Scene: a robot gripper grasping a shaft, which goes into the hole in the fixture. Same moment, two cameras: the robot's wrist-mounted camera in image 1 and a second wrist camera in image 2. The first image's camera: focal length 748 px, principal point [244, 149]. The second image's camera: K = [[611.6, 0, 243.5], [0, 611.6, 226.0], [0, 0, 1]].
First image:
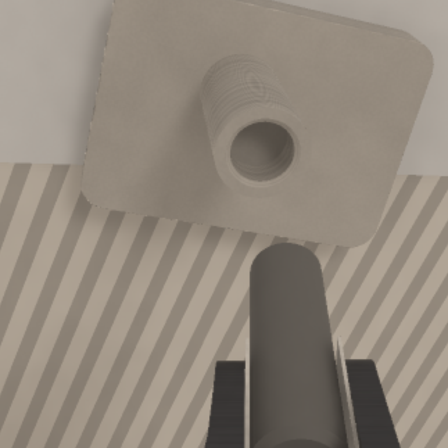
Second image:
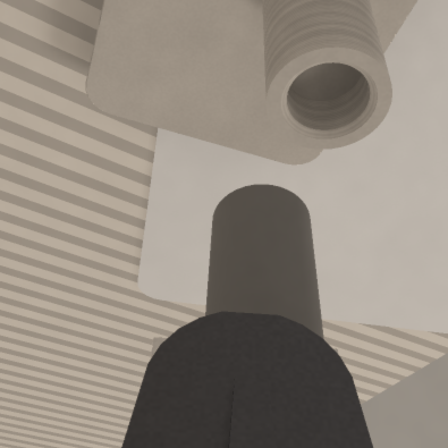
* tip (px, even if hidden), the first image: [285, 269]
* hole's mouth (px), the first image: [263, 154]
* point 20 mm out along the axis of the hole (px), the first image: [277, 192]
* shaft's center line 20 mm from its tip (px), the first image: [290, 332]
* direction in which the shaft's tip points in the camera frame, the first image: [0.01, -0.42, 0.91]
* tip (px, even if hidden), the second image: [261, 217]
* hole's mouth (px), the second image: [328, 102]
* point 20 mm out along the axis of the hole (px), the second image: [339, 178]
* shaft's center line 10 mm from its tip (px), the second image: [262, 264]
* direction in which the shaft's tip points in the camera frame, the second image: [0.01, -0.66, 0.75]
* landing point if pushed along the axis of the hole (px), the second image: [258, 96]
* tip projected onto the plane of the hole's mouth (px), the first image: [263, 203]

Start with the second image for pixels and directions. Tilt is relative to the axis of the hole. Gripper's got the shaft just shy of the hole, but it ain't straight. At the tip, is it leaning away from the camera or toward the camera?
Away

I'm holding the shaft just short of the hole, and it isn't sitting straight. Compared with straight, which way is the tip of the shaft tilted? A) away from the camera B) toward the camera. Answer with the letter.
A

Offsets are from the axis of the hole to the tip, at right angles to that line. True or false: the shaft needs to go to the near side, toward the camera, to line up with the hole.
False

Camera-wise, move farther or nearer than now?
Farther

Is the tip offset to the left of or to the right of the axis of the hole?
left

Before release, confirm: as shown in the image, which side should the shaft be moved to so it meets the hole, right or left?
Right

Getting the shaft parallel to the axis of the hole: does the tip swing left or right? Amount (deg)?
right, 1 degree

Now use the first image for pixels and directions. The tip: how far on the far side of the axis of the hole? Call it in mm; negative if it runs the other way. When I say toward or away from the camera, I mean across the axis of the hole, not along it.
12

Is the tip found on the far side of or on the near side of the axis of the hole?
far side
